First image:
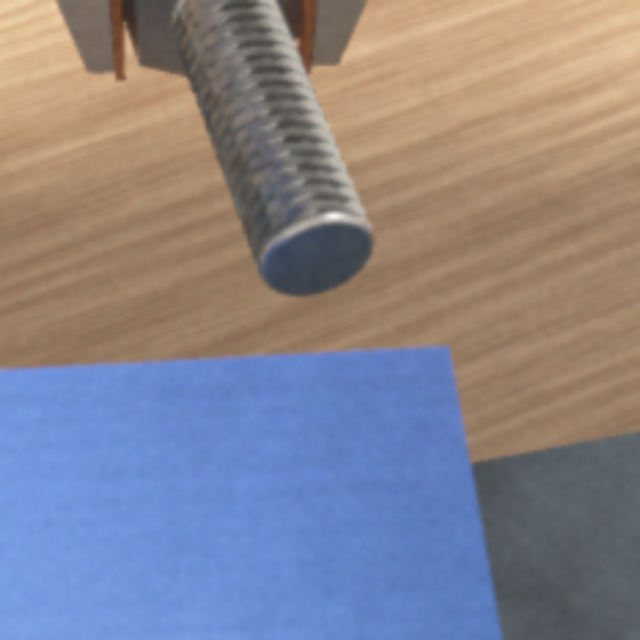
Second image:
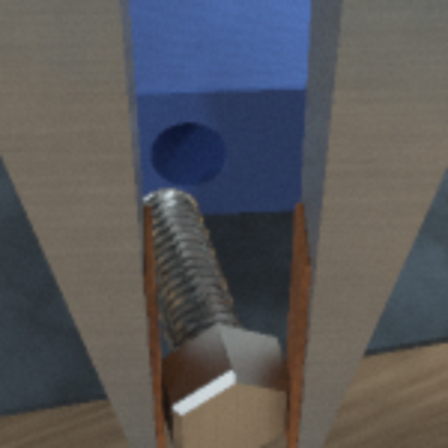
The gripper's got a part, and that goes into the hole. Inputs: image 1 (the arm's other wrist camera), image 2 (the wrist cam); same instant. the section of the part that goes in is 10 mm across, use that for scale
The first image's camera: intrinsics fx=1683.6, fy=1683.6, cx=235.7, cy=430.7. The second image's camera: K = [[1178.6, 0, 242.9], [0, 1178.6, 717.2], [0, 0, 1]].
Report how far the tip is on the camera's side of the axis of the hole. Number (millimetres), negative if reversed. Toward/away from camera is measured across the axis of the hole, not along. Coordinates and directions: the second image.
+3.0
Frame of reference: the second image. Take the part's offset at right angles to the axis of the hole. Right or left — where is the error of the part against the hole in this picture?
Left
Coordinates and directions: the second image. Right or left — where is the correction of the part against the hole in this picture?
Right
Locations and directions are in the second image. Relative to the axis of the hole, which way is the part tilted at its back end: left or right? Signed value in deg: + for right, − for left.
+11
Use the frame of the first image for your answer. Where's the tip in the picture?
(318, 259)
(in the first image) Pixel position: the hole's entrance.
(282, 437)
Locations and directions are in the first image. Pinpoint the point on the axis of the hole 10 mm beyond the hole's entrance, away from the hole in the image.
(271, 333)
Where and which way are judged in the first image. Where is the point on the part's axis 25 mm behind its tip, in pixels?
(234, 43)
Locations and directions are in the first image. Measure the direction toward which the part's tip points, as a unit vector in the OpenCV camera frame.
[0.27, 0.81, -0.52]
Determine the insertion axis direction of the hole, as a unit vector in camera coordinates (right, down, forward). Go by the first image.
[0.07, 0.82, -0.56]
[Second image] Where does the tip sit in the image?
(164, 216)
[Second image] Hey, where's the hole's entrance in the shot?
(188, 155)
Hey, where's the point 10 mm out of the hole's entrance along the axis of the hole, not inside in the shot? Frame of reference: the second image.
(192, 206)
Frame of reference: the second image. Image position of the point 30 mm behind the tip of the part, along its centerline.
(219, 379)
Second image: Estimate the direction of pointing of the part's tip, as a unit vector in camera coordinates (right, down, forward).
[-0.27, -0.88, 0.40]
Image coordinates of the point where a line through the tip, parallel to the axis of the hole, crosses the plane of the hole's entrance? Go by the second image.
(159, 139)
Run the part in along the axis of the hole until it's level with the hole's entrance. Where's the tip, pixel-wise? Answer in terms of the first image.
(338, 411)
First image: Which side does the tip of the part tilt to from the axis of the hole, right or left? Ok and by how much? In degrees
right, 11°
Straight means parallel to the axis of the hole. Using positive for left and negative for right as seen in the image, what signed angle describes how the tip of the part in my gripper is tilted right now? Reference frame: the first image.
-11°
